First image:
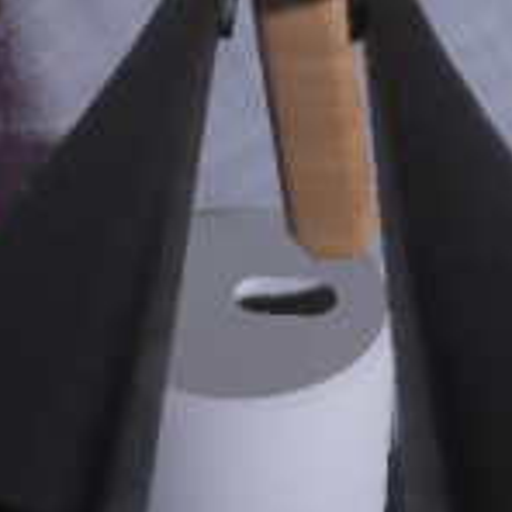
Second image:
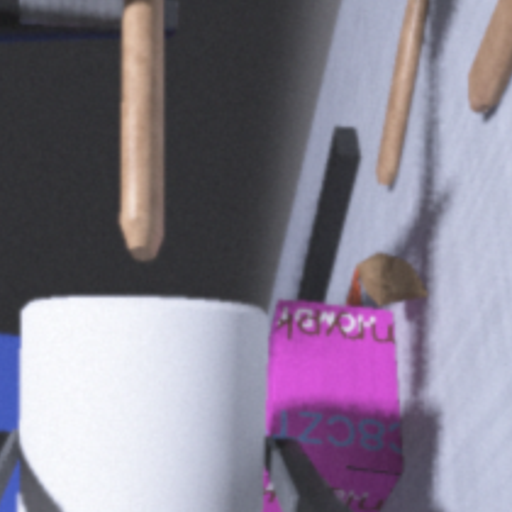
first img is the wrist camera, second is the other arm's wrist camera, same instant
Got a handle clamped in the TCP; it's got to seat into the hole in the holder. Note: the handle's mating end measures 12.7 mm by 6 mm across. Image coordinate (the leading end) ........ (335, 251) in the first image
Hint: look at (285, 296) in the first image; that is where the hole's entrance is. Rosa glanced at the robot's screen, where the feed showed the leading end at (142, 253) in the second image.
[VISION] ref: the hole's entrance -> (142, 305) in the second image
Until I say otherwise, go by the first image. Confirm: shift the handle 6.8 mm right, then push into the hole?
No. That move goes the wrong way. Tilt the handle's tail end 9.0° right, pivoting on its leading end. Turn it 9.2° counterclockwise, as seen from its tail end. Shift the handle 6.8 mm left. Then push it straight in.
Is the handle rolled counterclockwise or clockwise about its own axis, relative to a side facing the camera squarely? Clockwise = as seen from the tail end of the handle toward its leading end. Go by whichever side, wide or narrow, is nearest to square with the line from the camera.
Clockwise
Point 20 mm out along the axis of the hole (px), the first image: (288, 174)
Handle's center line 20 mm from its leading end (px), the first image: (317, 127)
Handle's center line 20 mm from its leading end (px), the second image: (143, 139)
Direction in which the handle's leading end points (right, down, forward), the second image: [-0.01, 0.99, -0.10]
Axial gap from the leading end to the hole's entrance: 8.1 mm
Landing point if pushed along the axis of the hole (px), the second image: (141, 301)
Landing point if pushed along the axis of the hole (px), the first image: (333, 299)
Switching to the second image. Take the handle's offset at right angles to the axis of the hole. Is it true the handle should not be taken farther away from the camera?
No
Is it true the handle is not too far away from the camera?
Yes
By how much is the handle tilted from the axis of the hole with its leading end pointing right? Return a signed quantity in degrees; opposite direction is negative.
0.9
